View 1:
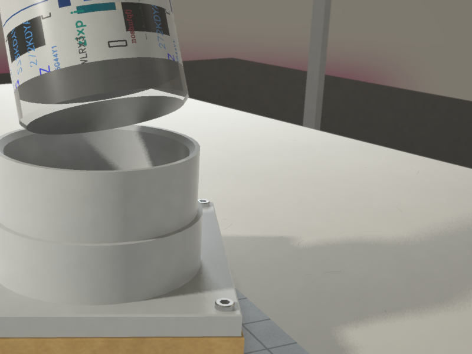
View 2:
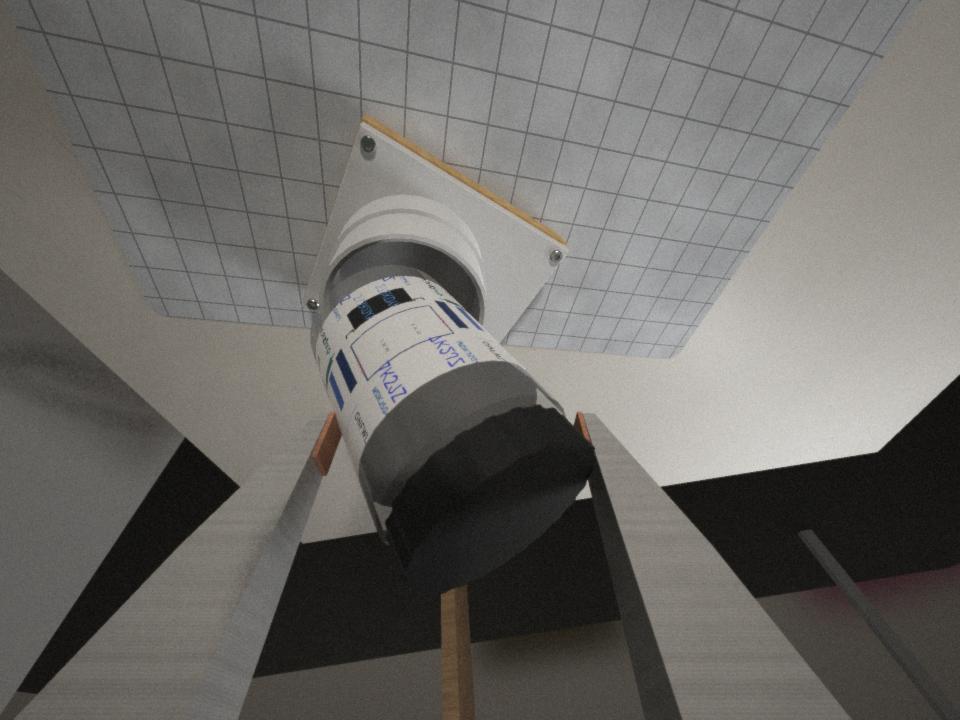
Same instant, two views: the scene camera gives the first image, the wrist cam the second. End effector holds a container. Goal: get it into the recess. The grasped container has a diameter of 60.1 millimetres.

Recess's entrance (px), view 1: (98, 143)
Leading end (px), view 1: (106, 116)
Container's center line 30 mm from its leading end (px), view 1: (92, 35)
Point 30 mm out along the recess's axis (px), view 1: (98, 62)
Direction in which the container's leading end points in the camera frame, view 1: [0.19, 0.98, -0.08]
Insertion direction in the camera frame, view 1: [-0.05, 0.96, 0.28]
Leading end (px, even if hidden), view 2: (385, 329)
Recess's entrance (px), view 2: (406, 315)
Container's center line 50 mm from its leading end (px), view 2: (435, 406)
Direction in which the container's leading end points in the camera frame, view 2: [-0.51, -0.57, 0.65]
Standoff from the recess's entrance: 1.19 cm
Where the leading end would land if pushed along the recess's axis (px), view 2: (388, 314)
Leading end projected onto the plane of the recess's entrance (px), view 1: (106, 148)

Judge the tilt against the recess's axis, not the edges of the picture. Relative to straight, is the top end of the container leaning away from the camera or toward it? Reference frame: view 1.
It leans 23 degrees away from the camera.

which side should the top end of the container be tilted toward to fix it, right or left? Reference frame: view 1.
right

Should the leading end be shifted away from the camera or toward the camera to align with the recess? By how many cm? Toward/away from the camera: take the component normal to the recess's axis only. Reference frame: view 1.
Away, 0.77 cm

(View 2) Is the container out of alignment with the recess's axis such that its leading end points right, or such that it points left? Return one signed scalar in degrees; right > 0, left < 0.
-24

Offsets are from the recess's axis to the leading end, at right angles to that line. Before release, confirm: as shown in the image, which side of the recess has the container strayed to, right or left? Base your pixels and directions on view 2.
Left

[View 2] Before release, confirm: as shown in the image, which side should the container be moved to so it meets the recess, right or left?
Right
